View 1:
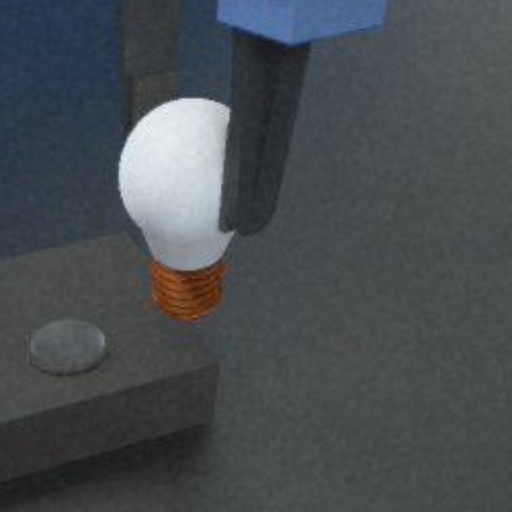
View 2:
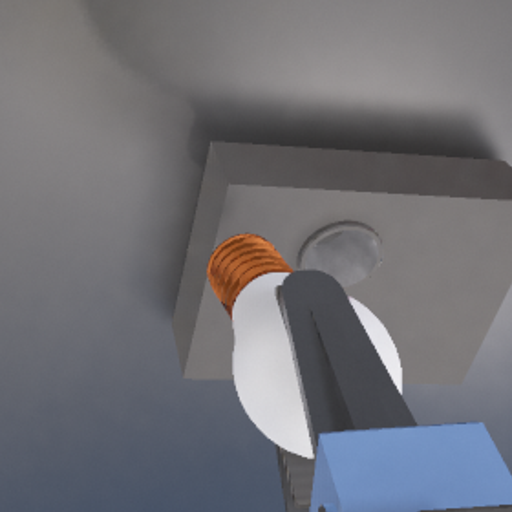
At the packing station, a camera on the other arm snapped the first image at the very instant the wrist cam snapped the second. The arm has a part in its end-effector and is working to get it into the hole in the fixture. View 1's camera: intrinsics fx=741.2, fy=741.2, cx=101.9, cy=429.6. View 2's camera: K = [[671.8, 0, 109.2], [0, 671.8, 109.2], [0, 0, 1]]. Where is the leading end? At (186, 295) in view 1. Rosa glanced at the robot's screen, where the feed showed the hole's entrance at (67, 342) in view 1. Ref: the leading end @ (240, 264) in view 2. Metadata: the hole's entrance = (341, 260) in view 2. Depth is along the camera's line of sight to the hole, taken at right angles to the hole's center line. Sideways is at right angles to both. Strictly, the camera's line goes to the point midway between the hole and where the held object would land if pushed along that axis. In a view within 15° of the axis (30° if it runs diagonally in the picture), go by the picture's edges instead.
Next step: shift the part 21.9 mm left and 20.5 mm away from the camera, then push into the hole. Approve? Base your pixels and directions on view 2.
No. That move goes the wrong way. Swing the part's back end 10° left and 5° away from the camera, pivoting on its leading end. Move the part 21.9 mm right and 20.5 mm away from the camera. Then guide it straight in.
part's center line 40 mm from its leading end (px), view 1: (189, 155)
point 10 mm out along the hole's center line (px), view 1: (64, 310)
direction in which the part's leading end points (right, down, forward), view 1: [0.08, 0.54, 0.84]
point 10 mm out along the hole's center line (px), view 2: (358, 287)
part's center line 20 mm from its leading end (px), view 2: (278, 317)
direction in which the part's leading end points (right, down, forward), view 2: [-0.19, -0.31, 0.93]
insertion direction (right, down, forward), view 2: [-0.08, -0.46, 0.89]
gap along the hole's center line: 9.5 mm
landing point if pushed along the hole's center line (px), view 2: (230, 238)
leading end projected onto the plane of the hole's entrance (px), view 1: (184, 326)

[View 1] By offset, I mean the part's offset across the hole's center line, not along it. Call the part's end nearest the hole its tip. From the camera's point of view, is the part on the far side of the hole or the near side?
The far side

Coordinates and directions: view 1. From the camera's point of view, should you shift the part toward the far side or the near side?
The near side
